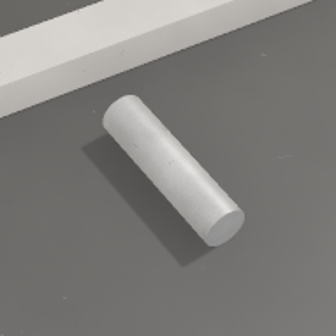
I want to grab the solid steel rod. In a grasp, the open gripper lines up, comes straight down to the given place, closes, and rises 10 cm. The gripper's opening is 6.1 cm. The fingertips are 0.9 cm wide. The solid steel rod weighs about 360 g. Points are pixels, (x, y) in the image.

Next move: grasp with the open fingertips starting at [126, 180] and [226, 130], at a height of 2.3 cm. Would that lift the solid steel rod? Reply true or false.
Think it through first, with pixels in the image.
Way in: clear.
The fingers overlap it by 0.2 cm from their tips.
They meet a corner or a slope.
That's too steep for friction to hold.
Answer: false
